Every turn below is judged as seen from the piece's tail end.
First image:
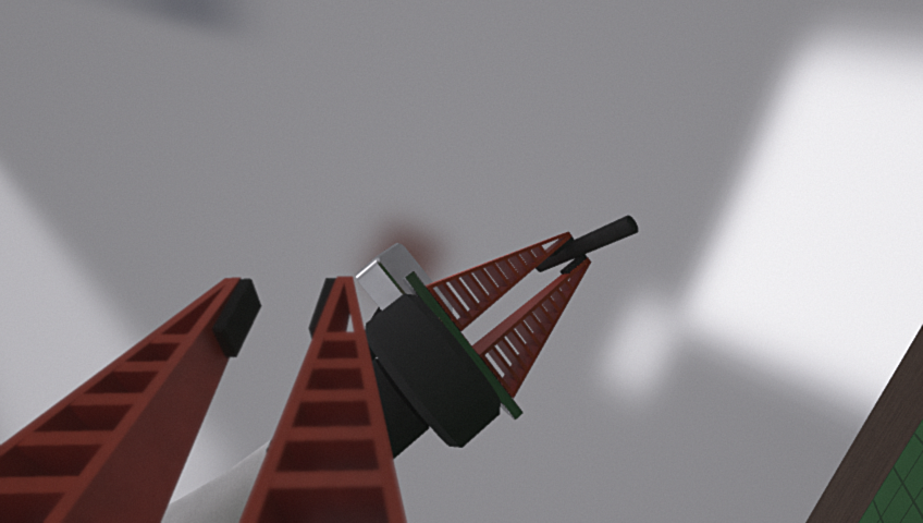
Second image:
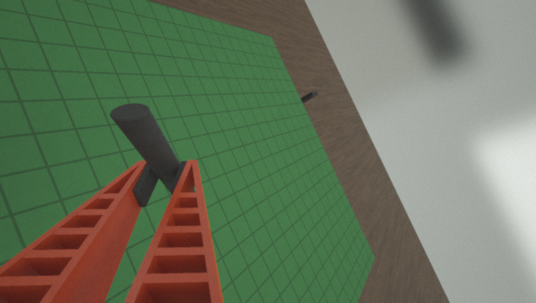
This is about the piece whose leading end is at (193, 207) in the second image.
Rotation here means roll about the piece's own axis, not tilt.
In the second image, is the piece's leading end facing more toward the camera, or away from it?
away
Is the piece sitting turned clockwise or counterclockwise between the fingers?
counterclockwise
